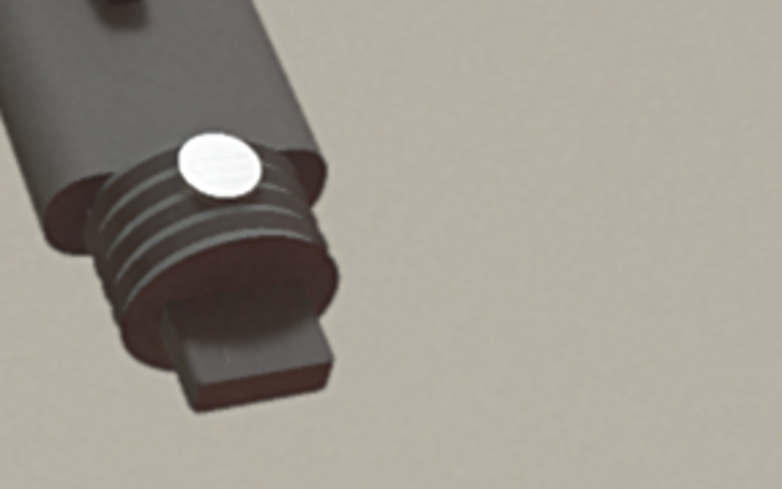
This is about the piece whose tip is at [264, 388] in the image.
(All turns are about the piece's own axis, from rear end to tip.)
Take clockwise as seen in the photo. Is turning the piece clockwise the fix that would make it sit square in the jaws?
no
